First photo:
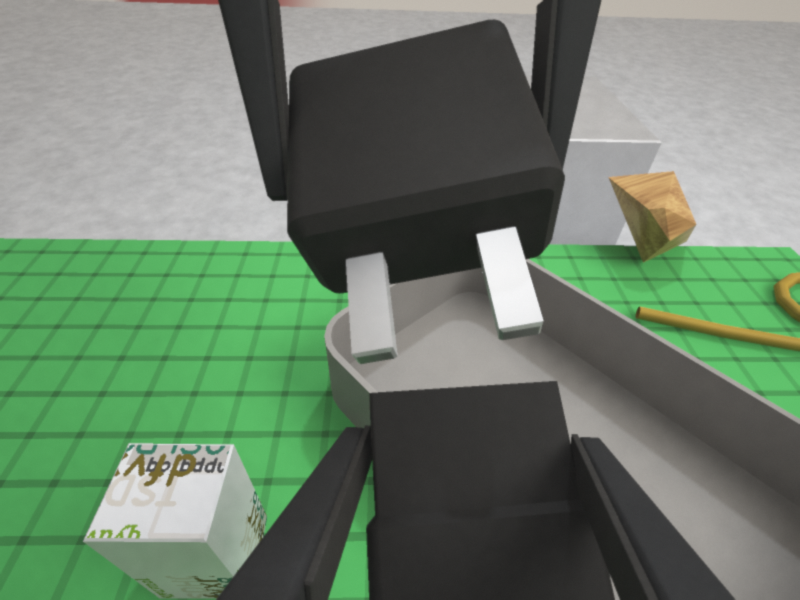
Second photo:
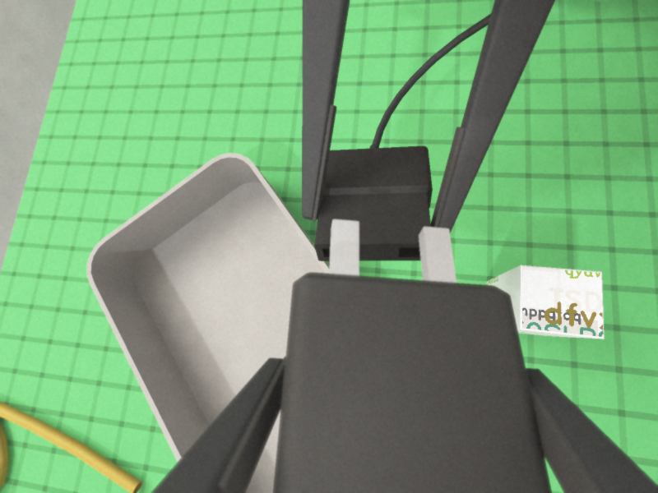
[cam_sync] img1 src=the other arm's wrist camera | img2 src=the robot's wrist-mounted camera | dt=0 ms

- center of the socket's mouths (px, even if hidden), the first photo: [460, 391]
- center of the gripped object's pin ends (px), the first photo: [447, 345]
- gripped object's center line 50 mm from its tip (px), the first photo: [407, 120]
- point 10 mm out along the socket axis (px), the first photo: [454, 339]
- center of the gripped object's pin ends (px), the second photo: [389, 226]
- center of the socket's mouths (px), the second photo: [372, 252]
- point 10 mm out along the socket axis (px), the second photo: [372, 282]
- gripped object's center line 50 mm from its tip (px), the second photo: [400, 463]
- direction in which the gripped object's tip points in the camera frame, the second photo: [0.04, -0.87, 0.48]
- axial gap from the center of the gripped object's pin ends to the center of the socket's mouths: 3.8 mm
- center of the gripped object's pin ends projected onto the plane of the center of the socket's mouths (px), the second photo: [389, 215]
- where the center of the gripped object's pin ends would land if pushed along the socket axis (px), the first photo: [450, 370]
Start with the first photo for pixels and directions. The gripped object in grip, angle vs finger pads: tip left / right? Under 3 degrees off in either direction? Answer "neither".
neither
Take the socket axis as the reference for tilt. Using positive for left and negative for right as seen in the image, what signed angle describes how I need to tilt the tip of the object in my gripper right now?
2.8°
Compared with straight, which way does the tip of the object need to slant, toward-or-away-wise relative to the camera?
Away from the camera
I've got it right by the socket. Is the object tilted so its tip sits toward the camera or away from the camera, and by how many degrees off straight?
Tip toward the camera, 5.8°
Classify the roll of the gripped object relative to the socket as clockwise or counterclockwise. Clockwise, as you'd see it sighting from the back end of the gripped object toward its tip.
clockwise
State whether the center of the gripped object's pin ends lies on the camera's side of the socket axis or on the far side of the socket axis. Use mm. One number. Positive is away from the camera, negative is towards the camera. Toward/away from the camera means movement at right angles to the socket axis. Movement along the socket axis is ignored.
-17.4
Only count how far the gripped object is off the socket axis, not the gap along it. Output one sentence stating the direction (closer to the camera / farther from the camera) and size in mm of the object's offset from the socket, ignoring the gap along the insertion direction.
The object is 17.4 mm closer to the camera.
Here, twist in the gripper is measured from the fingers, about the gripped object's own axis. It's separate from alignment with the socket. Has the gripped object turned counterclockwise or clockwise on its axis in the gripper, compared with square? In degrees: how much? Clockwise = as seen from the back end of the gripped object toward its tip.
clockwise, 12.8 degrees
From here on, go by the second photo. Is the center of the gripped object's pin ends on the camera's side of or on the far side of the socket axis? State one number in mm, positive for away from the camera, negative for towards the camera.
-16.8
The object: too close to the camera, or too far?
Too close
